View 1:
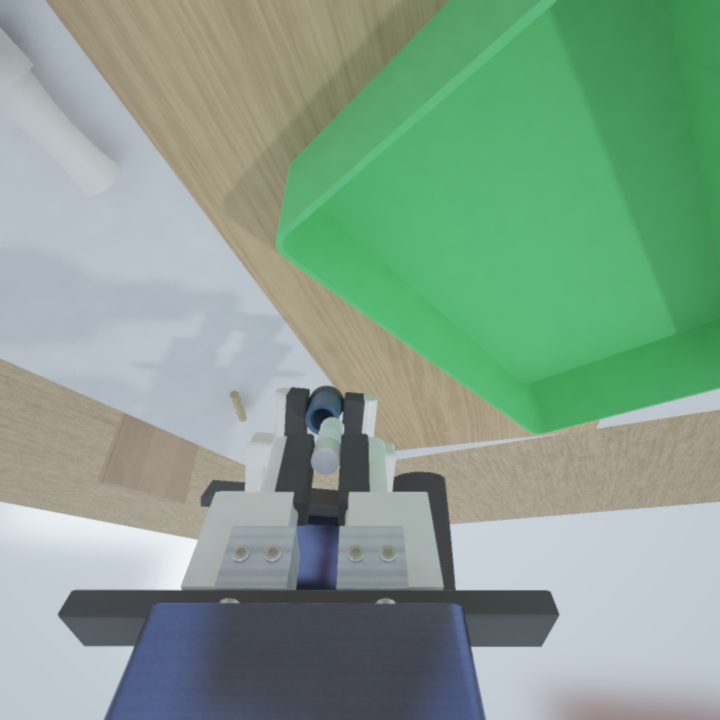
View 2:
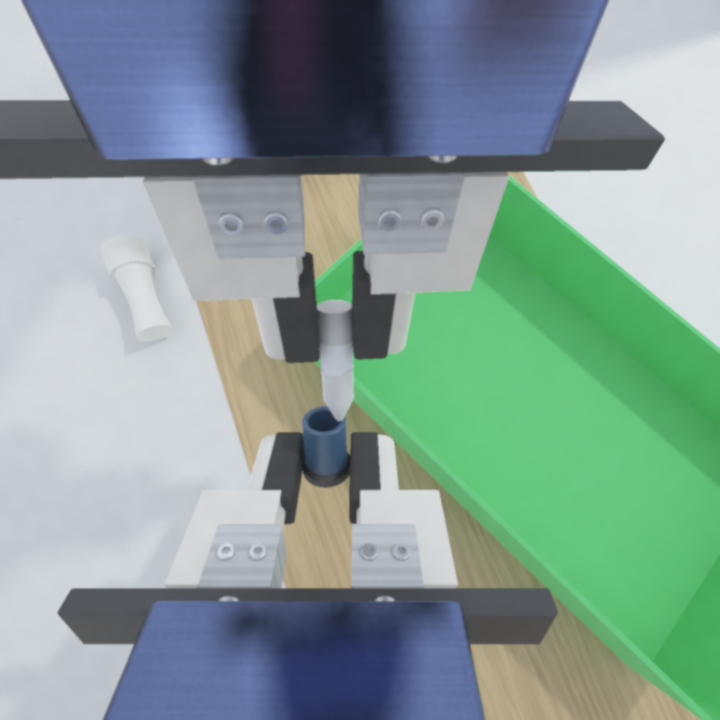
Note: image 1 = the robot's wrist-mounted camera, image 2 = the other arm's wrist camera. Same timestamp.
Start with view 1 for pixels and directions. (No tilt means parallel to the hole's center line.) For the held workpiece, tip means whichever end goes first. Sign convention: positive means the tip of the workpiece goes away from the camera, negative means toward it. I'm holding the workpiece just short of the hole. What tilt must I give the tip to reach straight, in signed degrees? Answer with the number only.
-2.3
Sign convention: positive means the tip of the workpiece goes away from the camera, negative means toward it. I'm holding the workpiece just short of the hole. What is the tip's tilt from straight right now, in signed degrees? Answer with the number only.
2.3
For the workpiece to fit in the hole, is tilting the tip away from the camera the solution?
No
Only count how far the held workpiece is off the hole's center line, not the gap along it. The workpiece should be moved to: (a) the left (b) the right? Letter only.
a
